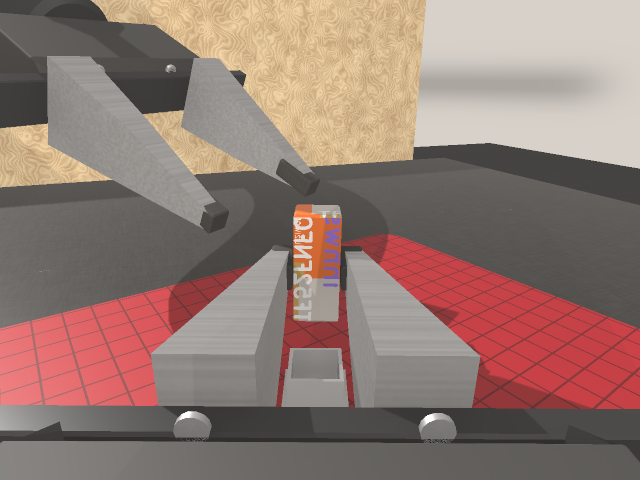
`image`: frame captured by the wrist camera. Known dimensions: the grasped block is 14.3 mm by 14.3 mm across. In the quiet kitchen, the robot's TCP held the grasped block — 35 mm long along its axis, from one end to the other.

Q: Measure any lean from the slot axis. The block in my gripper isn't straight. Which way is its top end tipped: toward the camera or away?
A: Away from the camera.
